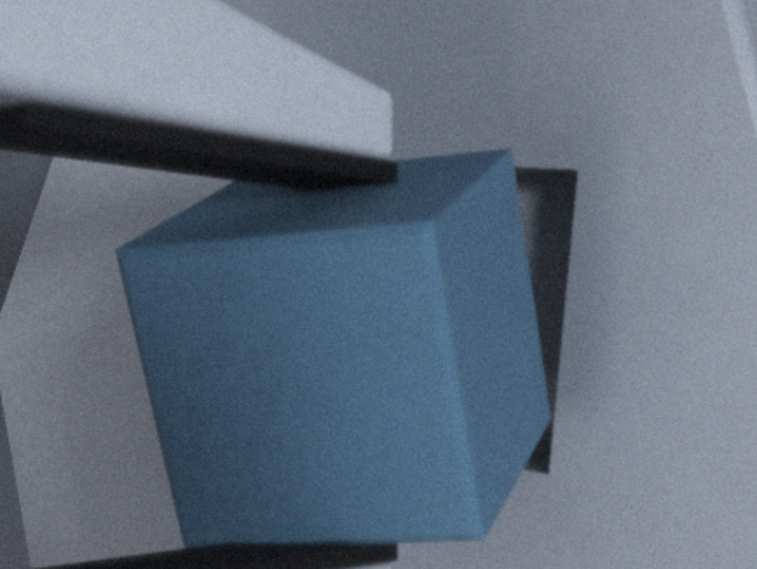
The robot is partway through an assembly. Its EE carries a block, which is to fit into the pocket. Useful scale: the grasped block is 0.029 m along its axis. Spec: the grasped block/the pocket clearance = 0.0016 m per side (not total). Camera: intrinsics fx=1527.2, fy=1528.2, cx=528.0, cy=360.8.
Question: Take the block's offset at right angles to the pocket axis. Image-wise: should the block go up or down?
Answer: Down
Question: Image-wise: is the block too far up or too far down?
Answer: Too far up
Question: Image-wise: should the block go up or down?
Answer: Down
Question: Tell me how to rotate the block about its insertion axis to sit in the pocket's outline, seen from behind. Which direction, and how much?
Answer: Clockwise, 7 degrees
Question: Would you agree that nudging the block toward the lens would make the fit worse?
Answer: Yes
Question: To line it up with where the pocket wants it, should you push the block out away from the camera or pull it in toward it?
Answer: Push out
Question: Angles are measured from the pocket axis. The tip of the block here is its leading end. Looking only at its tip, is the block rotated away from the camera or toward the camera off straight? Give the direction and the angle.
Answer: Away from the camera, 23°
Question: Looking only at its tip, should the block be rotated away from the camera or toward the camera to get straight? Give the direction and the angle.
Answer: Toward the camera, 23°
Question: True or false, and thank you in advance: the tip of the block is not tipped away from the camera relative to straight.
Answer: False
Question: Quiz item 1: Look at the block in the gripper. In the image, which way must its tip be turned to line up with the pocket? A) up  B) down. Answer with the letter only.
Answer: B
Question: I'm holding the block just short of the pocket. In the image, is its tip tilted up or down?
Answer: Up
